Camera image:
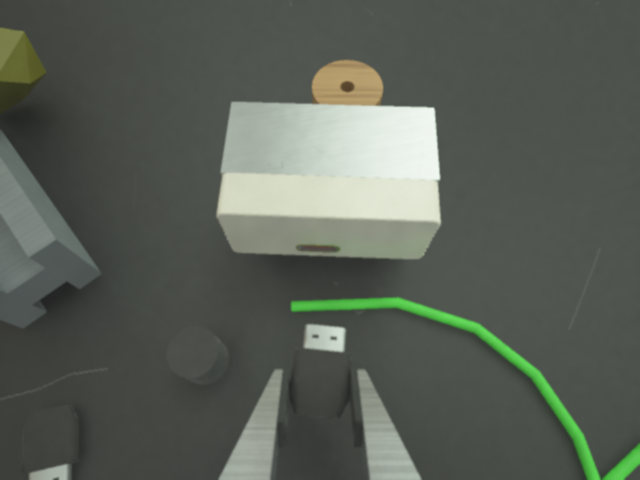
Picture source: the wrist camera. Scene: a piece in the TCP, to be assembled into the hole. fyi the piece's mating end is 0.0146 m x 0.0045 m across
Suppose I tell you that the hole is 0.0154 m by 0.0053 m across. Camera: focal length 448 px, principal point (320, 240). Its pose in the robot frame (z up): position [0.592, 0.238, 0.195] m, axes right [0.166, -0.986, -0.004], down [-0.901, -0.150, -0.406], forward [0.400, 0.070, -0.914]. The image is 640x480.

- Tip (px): (325, 327)
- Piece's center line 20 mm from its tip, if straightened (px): (323, 385)
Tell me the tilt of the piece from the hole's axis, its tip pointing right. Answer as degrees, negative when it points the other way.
3
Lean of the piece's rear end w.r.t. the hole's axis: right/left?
Left
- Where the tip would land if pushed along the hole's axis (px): (328, 246)
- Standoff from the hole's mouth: 32 mm
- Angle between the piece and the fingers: 40 degrees
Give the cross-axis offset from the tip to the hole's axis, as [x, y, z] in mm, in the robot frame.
[-0.5, 4.1, -2.5]
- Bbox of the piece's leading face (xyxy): [305, 324, 345, 330]
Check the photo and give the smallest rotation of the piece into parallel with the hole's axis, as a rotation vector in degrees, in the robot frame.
[0, -3, 3]
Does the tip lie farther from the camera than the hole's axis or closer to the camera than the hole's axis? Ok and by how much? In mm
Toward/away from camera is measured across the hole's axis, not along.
3 mm closer
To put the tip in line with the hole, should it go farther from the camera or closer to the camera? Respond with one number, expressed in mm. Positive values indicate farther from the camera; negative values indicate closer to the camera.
3
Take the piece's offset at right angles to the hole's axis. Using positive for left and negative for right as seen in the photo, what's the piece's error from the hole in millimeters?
-4 mm
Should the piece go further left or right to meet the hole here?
left
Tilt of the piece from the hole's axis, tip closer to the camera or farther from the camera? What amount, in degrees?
3 degrees farther
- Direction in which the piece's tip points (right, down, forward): [0.10, -0.89, 0.45]
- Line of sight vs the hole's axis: 67 degrees
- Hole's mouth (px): (318, 248)
